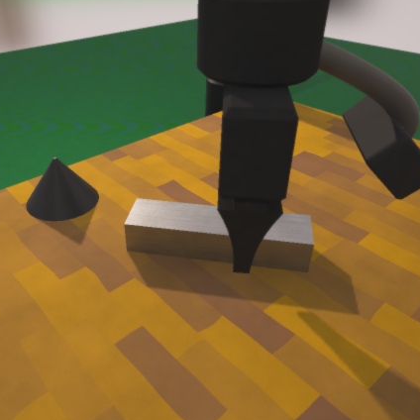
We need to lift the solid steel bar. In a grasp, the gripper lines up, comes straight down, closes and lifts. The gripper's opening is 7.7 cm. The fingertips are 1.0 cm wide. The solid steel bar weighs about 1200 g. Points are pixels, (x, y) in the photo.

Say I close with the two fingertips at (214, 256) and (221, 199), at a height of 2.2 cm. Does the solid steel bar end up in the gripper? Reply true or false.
true
